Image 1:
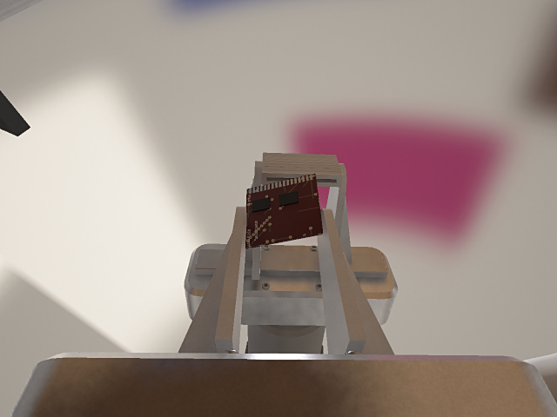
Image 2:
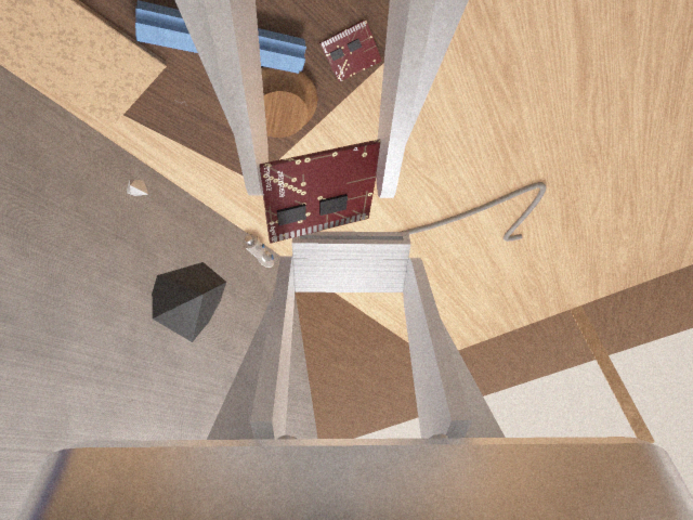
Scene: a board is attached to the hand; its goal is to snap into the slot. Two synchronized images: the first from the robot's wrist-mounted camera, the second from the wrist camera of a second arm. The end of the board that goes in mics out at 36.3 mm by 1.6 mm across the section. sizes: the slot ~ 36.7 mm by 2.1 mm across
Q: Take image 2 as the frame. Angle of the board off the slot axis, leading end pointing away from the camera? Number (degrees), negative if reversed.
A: 16.3
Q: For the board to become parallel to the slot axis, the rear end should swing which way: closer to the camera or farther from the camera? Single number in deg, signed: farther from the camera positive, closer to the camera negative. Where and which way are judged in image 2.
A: 16.3
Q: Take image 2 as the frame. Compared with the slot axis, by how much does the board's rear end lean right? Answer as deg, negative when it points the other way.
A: 1.8
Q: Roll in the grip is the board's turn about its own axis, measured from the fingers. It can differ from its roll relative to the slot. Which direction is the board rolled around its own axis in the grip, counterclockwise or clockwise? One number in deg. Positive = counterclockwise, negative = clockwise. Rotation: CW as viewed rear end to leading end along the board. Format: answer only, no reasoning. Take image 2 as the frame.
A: 19.3
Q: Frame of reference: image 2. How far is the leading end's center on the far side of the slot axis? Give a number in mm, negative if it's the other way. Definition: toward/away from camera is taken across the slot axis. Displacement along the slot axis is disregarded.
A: 0
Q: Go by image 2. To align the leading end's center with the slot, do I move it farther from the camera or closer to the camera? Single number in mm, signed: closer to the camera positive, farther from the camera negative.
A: 0
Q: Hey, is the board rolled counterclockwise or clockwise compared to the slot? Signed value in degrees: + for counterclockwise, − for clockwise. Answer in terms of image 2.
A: 19.5
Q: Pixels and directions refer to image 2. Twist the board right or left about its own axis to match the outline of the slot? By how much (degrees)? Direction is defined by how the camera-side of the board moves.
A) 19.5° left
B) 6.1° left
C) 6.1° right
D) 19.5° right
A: A
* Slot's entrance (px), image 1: (302, 180)
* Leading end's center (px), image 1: (280, 182)
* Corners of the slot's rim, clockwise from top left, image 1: (266, 177), (337, 179), (336, 182), (266, 180)
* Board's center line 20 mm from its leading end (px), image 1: (282, 212)
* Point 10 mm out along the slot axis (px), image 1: (303, 190)
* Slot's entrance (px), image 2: (351, 237)
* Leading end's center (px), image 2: (320, 229)
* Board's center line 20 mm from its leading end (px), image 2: (321, 191)
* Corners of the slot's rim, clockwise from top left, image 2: (299, 235), (402, 236), (403, 240), (299, 238)
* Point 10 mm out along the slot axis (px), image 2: (352, 214)
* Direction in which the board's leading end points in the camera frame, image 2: [-0.07, 0.54, 0.84]
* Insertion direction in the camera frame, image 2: [-0.04, 0.76, 0.65]
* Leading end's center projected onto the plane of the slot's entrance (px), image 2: (320, 236)
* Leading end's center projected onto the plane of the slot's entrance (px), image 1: (280, 179)
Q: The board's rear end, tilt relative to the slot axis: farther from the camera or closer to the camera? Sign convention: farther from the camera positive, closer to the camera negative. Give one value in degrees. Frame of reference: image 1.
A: 16.4
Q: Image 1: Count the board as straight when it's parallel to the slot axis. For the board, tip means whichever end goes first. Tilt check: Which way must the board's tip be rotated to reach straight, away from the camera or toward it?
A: The tip must be rotated 16.4° away from the camera.
